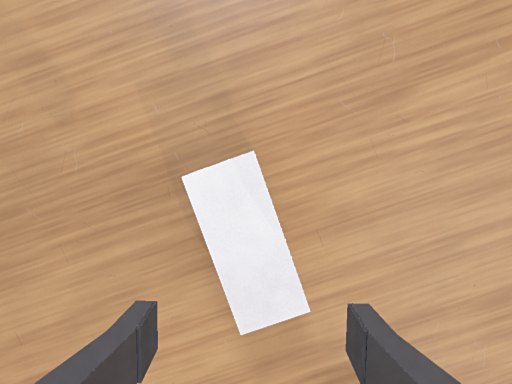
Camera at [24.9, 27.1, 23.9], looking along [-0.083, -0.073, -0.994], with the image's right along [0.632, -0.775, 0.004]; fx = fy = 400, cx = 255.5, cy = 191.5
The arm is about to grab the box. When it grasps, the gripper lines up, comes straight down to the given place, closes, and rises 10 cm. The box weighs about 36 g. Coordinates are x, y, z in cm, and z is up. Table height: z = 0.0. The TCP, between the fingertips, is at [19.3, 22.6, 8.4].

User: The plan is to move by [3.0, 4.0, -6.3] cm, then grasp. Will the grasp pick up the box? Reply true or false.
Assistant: true
